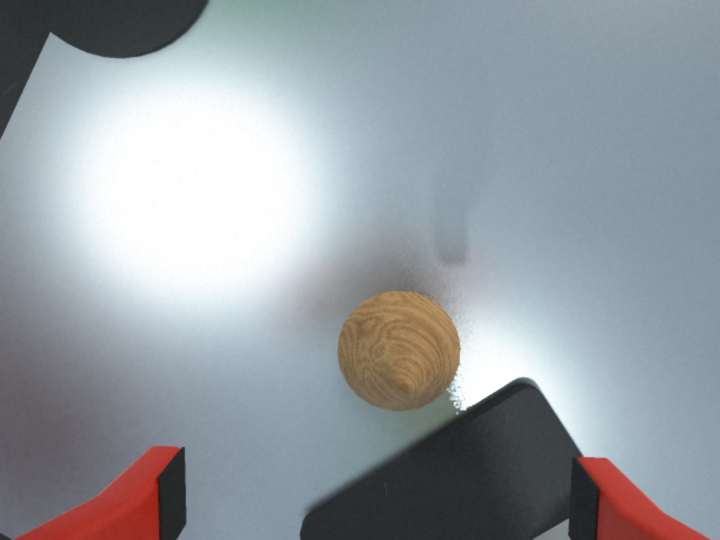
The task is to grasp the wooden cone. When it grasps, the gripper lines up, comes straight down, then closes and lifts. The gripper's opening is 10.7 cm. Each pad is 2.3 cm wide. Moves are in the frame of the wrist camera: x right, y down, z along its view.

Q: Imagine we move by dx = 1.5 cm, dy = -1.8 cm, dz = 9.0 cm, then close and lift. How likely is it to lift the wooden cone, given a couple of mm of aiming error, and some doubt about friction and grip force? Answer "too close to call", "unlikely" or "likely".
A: too close to call

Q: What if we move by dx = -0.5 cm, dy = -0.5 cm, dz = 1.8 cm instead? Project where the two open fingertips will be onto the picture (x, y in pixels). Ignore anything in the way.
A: (185, 449) and (531, 458)

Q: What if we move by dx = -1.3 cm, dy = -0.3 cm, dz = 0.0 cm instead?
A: (141, 475) and (524, 485)
